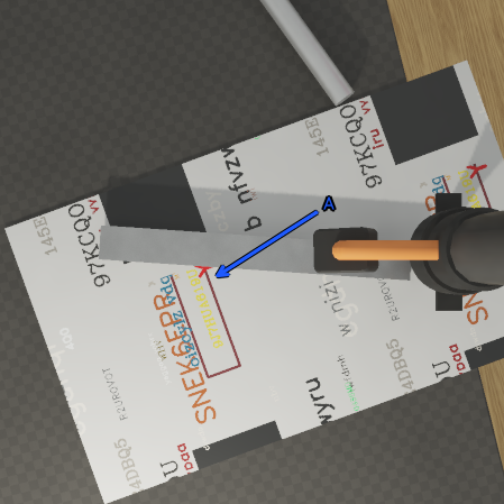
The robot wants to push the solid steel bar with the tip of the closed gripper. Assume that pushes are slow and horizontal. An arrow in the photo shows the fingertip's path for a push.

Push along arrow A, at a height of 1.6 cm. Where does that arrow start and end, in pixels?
From (316, 212) to (217, 275)

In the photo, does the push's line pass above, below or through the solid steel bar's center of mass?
Through it

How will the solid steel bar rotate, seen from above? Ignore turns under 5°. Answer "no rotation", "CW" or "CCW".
no rotation
